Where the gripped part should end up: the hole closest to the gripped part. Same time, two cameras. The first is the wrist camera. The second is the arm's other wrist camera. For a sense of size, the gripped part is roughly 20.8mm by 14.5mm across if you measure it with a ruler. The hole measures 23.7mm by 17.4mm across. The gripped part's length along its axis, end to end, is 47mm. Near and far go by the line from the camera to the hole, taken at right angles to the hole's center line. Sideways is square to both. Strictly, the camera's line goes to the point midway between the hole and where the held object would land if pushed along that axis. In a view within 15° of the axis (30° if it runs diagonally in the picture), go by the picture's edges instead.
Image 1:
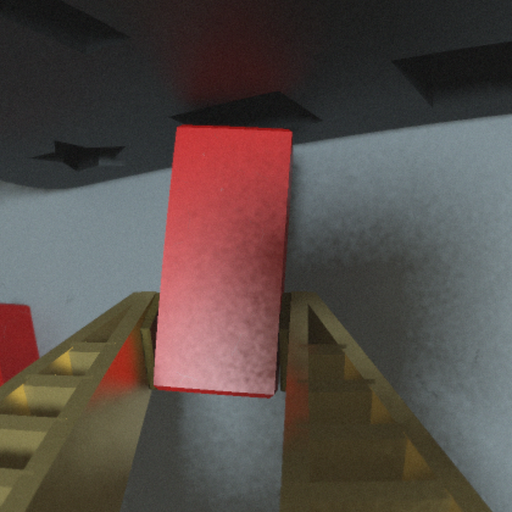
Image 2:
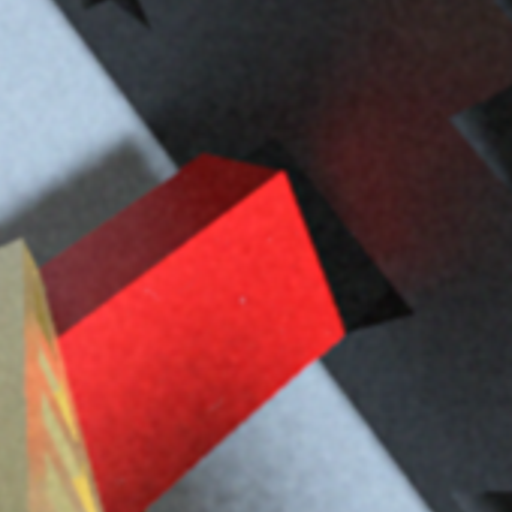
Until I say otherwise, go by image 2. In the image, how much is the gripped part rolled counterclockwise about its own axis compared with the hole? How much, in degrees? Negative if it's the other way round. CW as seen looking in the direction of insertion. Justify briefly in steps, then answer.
Across its leading end, its midline runs from (247, 165) to (301, 308)
Matched to the hole, that would run from (226, 167) to (325, 310)
So it's rolled about 27° clockwise
=> -27
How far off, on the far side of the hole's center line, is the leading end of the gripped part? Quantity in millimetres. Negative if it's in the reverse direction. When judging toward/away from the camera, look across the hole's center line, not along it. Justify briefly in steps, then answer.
Image 2: leading end at (274, 237), hole at (310, 237)
Image 1: leading end at (238, 138), hole at (246, 118)
Let g be the gap along the axis, d the offset away from image 2's camera, and s the offset downward in image 2
s ≈ -2.7 mm
In image 2 it looks 3.3 mm out along the axis: 0.88 g + 0.47 d = 3.3
In image 1 it looks -1.5 mm across the axis (right is positive): 0.64 d + 0.77 s = -1.5
Solving: g = 3.3 mm, d = 0.9 mm
=> 0.9
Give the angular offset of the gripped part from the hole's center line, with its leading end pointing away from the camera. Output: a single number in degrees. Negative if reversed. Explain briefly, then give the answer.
If it were straight, the gripped part would be seen about 63° from end-on
It's seen about 60° from end-on
Its tail end leans 63 - 60 = 3° closer to the camera, so its leading end points farther from the camera
=> 3
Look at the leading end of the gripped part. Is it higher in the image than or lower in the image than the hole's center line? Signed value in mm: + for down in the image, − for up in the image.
-2.7
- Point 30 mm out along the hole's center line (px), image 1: (245, 277)
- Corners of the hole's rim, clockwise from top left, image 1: (168, 116), (278, 90), (324, 121), (221, 140)
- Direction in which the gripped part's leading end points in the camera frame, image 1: [0.06, -0.99, 0.10]
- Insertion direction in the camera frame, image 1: [-0.01, -1.00, 0.08]
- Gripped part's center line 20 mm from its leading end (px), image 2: (153, 332)
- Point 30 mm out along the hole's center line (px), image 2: (130, 401)
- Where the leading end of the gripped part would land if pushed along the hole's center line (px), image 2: (292, 221)
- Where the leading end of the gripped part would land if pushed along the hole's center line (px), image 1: (238, 122)
